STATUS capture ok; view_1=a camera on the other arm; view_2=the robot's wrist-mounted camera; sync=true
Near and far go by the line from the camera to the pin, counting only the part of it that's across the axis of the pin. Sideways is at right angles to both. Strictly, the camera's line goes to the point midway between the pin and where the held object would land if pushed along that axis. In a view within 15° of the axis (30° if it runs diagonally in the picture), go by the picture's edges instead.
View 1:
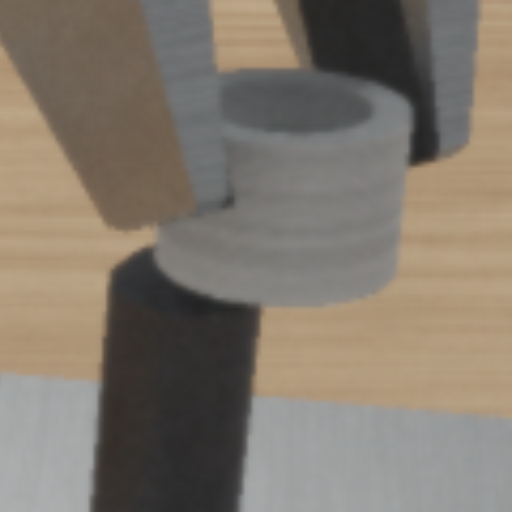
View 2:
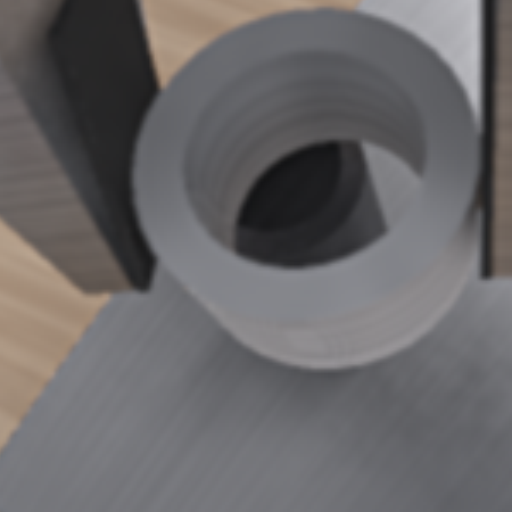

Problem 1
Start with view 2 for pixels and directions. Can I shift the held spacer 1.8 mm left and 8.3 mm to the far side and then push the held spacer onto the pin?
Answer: No. Swing the held spacer's rear end 2.2° to the near side, pivoting on its lower end. Then make that move, and push it straight on.
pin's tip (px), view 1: (187, 266)
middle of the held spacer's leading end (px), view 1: (274, 263)
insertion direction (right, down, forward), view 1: [0.00, 0.89, 0.45]
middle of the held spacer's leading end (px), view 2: (332, 230)
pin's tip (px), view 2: (272, 166)
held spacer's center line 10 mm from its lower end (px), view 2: (315, 187)
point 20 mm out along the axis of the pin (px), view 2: (218, 72)
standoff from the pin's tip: 1.8 mm
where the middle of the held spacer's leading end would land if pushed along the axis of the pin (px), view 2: (335, 236)
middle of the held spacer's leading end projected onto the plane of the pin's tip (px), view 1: (273, 280)

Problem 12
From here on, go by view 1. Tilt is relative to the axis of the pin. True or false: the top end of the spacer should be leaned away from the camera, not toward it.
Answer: False

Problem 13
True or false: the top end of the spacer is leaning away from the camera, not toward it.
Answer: True

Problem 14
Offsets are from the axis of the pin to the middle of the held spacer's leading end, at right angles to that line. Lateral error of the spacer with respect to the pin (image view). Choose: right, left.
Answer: Right

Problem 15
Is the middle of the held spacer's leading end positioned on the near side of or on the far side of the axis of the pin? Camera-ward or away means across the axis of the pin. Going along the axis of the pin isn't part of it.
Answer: near side

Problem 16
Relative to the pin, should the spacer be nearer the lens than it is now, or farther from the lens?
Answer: Farther
